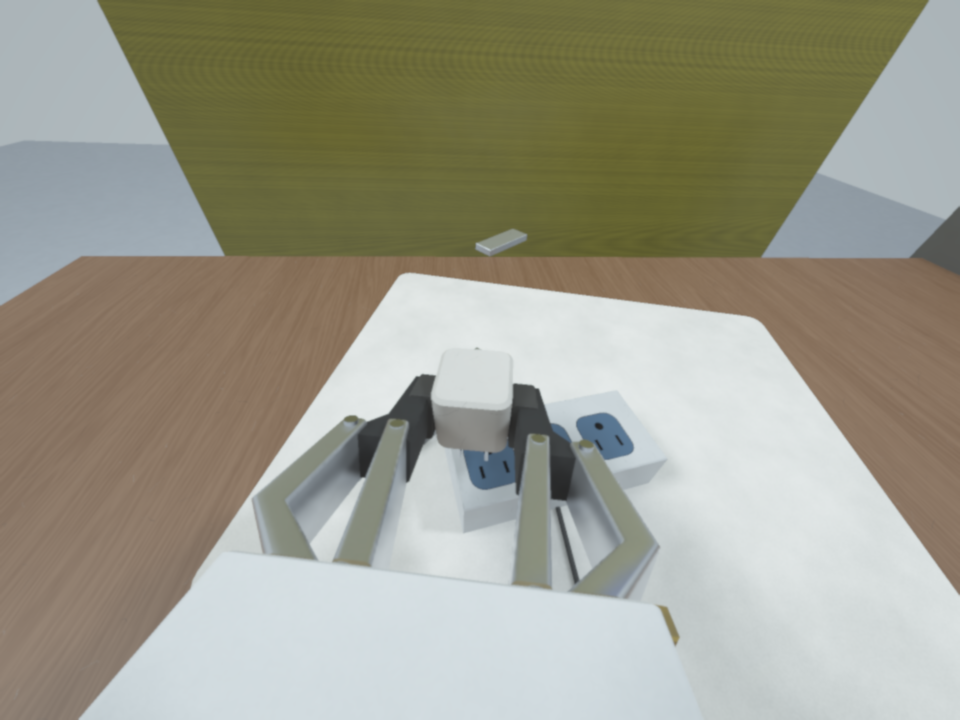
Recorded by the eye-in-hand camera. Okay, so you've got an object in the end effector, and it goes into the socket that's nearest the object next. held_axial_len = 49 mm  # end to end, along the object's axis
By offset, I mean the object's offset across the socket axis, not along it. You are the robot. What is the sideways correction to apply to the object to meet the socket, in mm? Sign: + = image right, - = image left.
+9 mm
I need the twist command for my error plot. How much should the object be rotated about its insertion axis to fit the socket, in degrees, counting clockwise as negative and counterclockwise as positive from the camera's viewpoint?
21°
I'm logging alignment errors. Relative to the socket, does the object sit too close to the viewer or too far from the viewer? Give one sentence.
It sits too close to the viewer.
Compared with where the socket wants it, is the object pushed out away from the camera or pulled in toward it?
Pulled in
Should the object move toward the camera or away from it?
away
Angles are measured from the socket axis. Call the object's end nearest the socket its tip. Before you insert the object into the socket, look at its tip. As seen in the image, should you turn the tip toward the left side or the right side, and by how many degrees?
The left side, 2 degrees
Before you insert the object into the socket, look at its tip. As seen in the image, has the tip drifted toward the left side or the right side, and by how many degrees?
The right side, 2 degrees
